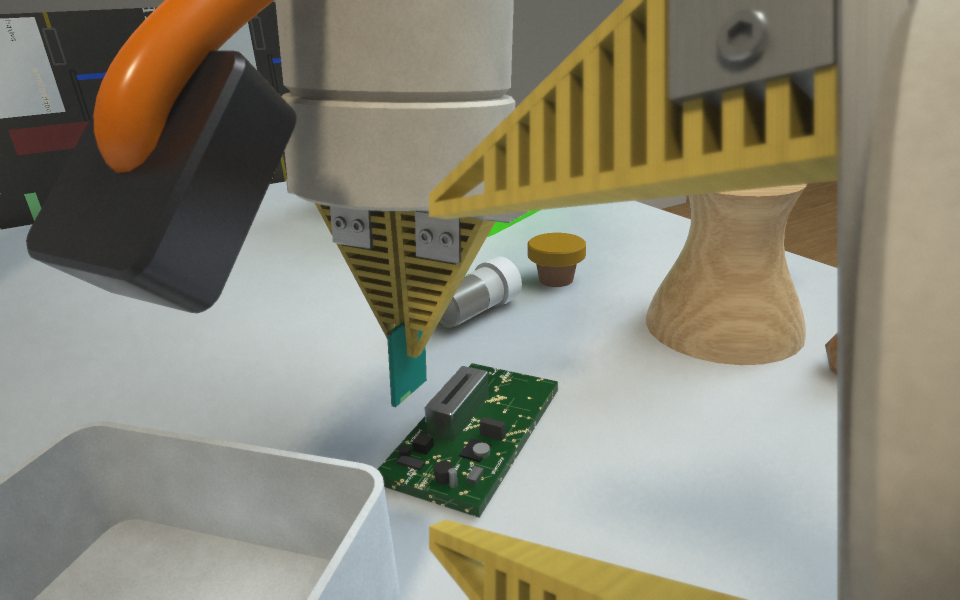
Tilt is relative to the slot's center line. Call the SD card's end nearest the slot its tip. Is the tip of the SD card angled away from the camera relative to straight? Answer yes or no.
no

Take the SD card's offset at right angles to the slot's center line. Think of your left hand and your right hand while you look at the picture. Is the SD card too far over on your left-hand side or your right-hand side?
It's too far over on the left-hand side.

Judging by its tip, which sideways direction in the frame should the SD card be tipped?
Right

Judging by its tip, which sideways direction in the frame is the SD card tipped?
Left

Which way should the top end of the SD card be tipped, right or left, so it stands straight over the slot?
It should be tipped left.

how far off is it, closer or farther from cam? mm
closer, 12.0 mm

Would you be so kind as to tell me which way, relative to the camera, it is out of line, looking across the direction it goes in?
Toward the camera

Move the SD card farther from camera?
Yes
